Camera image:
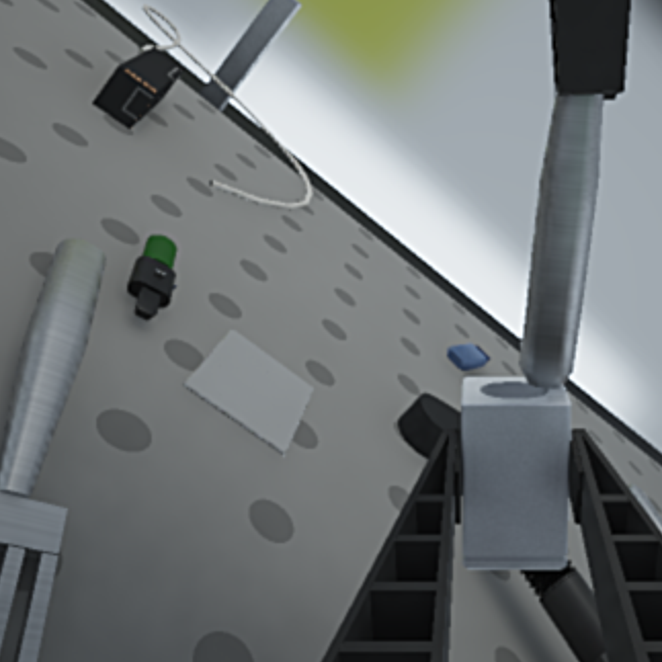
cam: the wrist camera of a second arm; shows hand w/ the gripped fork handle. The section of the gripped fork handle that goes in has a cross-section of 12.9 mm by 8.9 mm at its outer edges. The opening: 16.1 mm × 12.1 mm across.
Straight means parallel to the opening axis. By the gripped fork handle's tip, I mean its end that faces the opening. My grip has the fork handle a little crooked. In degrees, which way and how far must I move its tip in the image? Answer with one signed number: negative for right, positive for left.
-6°
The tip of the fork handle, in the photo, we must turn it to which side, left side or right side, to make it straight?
right
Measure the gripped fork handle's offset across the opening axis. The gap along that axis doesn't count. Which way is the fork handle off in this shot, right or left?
It's off to the right.
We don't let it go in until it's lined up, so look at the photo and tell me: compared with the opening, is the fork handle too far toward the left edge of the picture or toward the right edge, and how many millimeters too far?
Toward the right edge, 7.0 mm
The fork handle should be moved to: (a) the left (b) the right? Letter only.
a
